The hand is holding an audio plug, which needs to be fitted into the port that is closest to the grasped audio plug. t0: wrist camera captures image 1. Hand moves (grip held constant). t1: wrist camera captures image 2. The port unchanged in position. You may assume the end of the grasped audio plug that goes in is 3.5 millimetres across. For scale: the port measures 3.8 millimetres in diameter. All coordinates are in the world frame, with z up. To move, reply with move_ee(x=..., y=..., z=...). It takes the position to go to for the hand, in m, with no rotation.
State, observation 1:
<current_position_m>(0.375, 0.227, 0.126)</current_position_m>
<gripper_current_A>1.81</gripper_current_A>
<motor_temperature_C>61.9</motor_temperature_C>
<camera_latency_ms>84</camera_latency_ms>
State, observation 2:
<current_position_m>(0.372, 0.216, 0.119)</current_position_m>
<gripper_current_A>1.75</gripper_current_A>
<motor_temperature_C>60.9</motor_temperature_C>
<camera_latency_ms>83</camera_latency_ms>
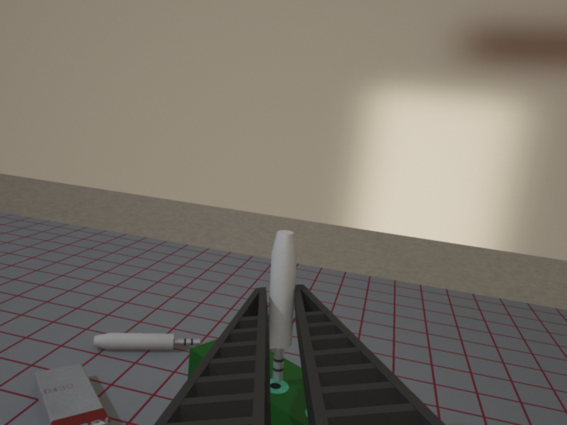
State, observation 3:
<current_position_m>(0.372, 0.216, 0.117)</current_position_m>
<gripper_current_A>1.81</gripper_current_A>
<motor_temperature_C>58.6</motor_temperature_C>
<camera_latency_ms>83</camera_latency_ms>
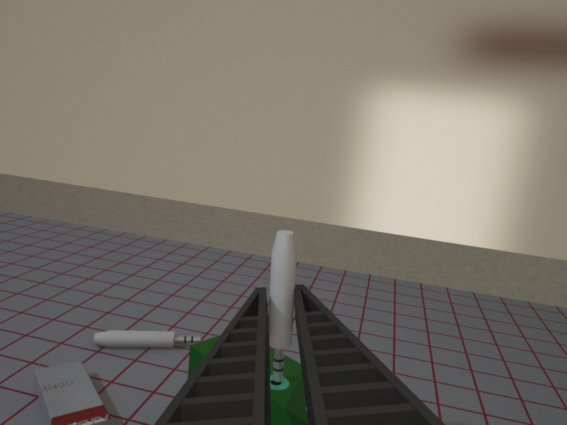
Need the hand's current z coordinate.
0.117
